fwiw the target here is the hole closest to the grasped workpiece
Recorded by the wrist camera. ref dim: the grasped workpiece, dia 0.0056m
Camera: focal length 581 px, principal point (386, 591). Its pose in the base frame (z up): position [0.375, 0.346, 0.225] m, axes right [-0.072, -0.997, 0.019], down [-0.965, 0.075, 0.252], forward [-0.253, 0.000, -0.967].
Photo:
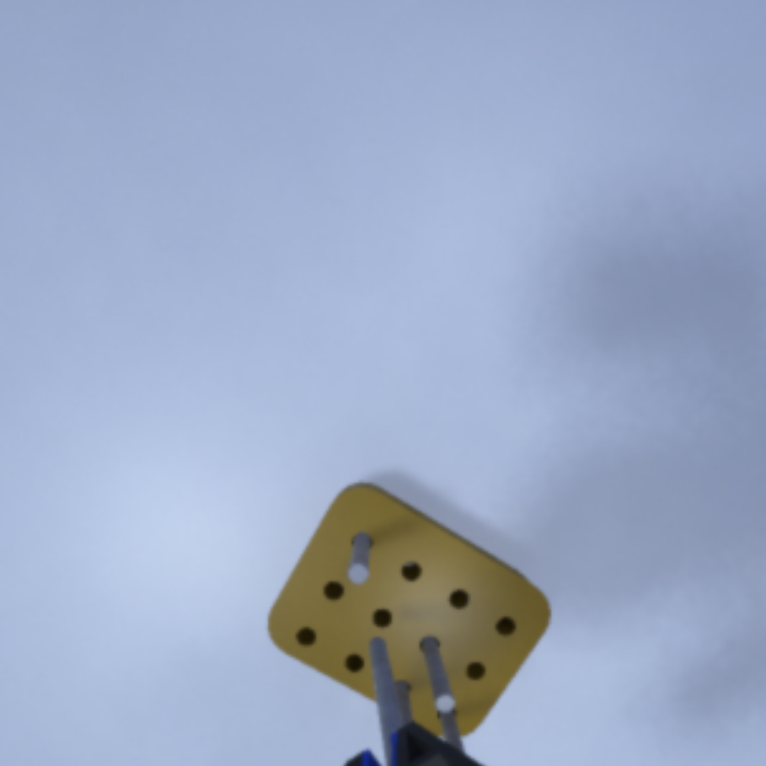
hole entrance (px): (382, 618)
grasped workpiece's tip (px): (377, 644)
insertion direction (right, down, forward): [-0.02, -0.25, 0.97]
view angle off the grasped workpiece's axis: 25 degrees
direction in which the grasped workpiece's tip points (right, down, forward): [-0.09, -0.34, 0.94]
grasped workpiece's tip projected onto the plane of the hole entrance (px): (377, 621)

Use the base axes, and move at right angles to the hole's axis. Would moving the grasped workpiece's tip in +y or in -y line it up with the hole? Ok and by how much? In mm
1.9 mm -y

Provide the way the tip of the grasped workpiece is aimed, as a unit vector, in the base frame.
[0.10, 0.07, -0.99]

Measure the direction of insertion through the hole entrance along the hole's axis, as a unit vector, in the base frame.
[0.00, 0.00, -1.00]

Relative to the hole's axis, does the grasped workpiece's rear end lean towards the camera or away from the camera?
away

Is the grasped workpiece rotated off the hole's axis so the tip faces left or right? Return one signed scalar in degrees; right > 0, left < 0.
-4

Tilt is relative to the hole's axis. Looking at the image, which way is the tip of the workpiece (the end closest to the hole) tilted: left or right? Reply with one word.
left

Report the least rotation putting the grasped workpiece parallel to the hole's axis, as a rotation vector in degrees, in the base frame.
[-4, 5, 0]
